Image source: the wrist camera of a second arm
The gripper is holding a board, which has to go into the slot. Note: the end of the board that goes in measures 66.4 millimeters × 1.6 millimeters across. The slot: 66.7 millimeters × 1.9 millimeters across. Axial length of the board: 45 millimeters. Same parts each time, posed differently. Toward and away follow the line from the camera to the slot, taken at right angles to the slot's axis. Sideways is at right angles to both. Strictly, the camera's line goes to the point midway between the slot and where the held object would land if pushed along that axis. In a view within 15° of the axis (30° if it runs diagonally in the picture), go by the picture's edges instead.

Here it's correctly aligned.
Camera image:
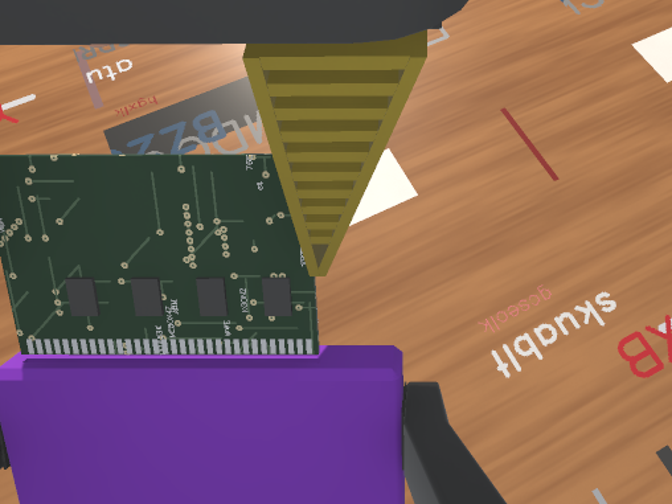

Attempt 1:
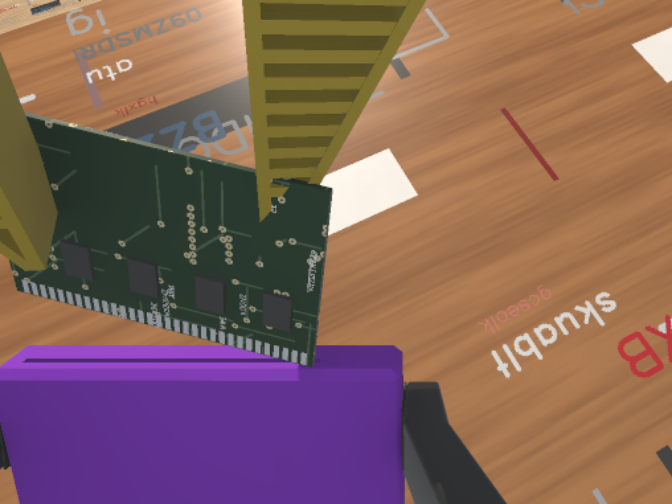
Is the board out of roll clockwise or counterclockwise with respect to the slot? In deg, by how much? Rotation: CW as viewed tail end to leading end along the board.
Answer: 8° clockwise

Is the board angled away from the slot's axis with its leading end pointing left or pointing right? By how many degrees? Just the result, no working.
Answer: 2° left

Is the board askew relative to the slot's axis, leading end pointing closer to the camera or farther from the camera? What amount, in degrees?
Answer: 21° farther
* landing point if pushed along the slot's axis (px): x=170, y=366

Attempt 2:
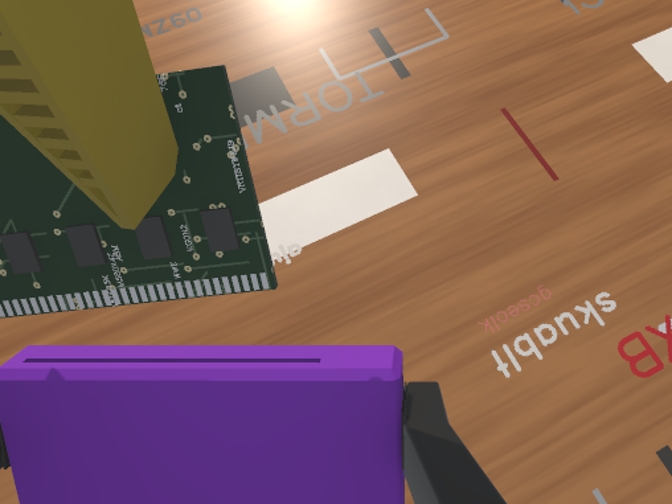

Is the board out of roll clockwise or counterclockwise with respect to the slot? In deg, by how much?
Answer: 2° clockwise

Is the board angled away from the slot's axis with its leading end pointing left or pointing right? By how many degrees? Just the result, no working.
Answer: 8° right
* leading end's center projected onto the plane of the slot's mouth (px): x=135, y=370

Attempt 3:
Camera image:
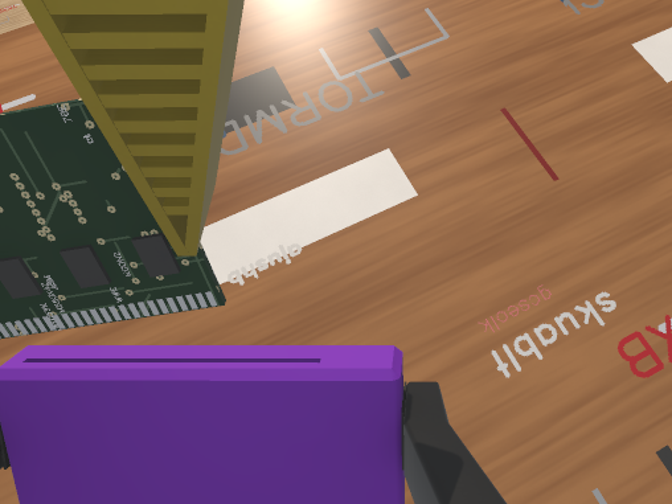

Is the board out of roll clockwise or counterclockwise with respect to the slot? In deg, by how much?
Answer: 0°

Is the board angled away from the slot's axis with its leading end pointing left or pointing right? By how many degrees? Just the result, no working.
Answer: 16° right

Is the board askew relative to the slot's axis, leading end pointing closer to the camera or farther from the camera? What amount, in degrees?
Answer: 10° farther
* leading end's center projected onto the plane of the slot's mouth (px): x=80, y=383

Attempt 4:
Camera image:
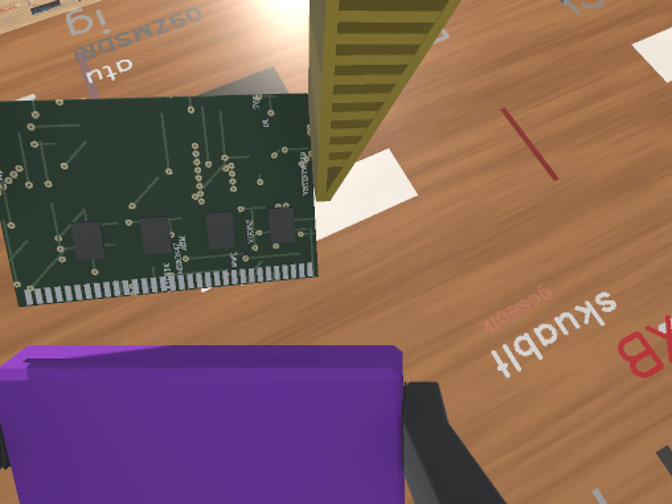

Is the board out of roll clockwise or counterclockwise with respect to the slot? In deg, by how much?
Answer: 16° counterclockwise

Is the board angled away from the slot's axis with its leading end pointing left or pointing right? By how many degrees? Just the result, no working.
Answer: 0°

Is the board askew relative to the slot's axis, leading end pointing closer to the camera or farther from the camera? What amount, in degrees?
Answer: 0°
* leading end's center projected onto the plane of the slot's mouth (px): x=183, y=336

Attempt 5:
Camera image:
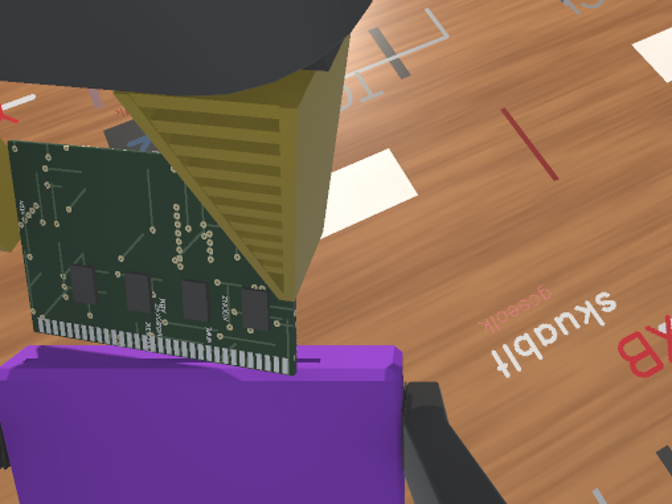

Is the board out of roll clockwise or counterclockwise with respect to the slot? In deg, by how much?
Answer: 14° clockwise

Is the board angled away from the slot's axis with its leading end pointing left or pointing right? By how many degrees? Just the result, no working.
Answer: 3° left

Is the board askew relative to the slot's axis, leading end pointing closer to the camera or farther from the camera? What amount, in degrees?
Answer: 0°
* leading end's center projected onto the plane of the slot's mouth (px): x=160, y=360

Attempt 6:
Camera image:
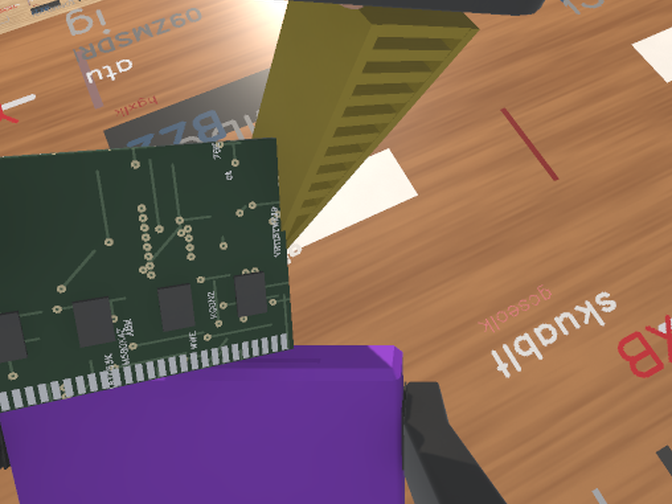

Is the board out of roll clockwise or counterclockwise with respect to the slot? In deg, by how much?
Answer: 28° counterclockwise

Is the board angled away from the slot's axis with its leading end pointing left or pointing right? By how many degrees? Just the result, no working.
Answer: 0°

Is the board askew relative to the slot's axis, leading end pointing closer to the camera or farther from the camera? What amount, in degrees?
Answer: 0°
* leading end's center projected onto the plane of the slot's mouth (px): x=127, y=411

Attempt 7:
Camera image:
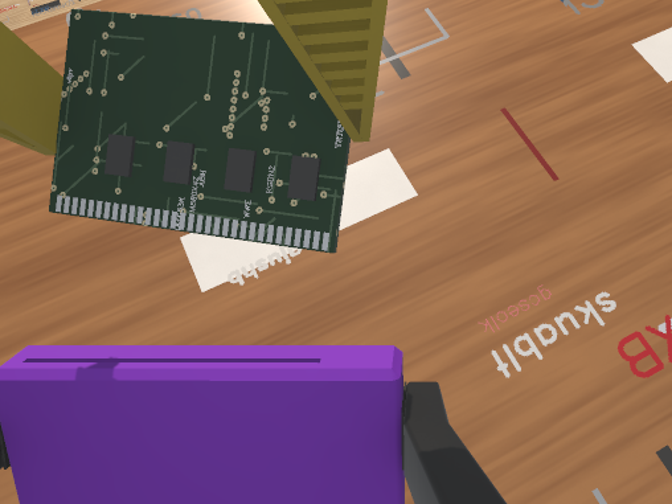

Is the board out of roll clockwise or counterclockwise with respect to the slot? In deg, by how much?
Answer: 11° clockwise

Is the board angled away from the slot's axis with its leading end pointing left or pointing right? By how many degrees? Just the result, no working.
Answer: 13° left

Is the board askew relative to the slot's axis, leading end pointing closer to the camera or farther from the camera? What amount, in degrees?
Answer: 11° closer
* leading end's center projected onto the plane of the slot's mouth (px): x=202, y=358
